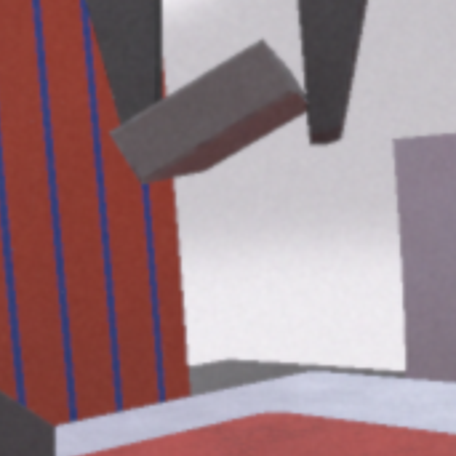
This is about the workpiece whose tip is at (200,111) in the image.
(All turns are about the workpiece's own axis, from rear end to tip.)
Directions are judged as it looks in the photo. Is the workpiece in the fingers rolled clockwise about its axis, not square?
No
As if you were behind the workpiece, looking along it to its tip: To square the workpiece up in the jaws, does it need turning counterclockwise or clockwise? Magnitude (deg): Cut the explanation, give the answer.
26 deg counterclockwise
